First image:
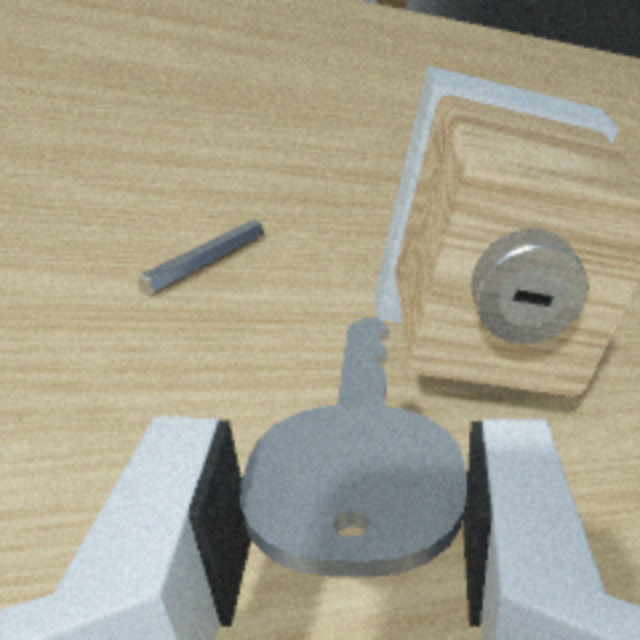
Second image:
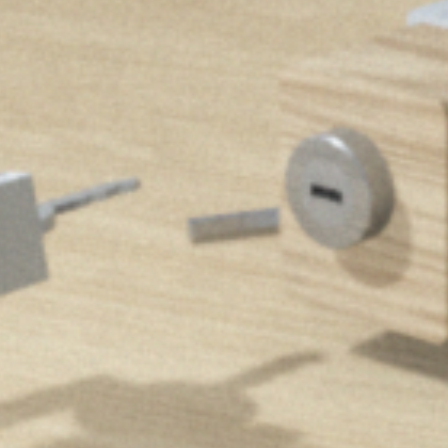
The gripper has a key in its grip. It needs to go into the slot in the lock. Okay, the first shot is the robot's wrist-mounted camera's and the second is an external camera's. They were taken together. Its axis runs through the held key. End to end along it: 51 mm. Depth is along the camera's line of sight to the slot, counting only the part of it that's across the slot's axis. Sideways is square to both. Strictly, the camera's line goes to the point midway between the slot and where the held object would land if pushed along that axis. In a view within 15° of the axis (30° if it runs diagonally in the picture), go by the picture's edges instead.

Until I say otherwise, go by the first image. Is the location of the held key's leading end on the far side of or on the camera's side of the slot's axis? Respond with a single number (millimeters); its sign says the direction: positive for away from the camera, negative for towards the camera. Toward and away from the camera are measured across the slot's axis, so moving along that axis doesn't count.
-15.7
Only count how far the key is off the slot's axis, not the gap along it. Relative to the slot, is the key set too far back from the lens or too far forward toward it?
Too far forward toward the lens, 15.7 mm.
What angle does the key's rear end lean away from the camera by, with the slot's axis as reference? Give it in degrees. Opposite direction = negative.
-2
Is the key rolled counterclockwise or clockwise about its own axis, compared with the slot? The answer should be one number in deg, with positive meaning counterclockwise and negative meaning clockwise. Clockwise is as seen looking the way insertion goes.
12
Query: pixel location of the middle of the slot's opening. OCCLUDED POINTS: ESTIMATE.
(533, 298)
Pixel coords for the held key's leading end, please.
(371, 322)
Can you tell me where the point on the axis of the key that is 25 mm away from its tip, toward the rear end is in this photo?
(362, 419)
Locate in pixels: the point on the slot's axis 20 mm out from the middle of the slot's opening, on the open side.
(558, 358)
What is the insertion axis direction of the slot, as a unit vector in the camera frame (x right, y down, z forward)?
[-0.11, -0.65, 0.75]
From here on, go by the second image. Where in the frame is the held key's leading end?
(136, 182)
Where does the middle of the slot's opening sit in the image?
(326, 193)
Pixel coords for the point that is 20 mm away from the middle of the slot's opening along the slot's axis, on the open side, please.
(253, 221)
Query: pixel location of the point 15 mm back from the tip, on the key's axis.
(73, 202)
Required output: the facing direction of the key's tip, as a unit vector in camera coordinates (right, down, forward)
[0.70, -0.10, 0.70]
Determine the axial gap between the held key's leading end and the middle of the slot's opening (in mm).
17.6
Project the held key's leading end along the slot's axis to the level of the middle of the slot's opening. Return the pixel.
(201, 159)
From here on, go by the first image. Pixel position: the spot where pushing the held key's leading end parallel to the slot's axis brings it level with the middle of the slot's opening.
(366, 269)
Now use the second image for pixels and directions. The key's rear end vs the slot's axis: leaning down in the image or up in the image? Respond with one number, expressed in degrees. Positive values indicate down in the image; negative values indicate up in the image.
-2
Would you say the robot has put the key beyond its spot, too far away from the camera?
Yes
